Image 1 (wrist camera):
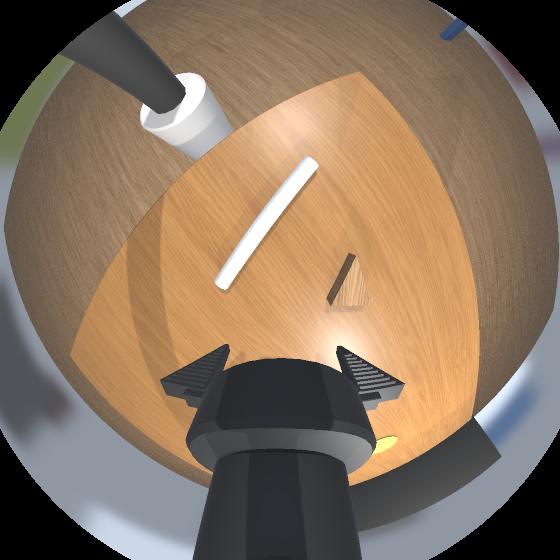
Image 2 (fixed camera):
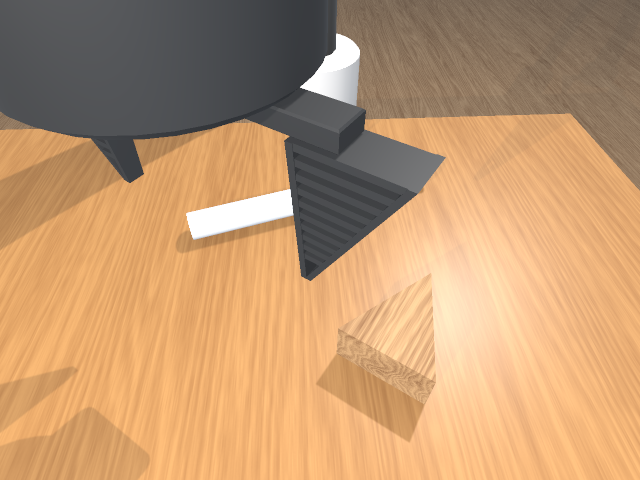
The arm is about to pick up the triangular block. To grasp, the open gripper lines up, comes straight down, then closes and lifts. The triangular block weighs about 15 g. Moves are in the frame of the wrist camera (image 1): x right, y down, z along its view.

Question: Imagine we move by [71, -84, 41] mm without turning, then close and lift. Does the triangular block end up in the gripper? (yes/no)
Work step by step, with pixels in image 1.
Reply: Open fingertips: [313, 245] and [390, 249]
Their height above the table: 12 mm
Way in: clear.
Between the pads: nothing. They close 3 mm to the side of it.
Answer: no
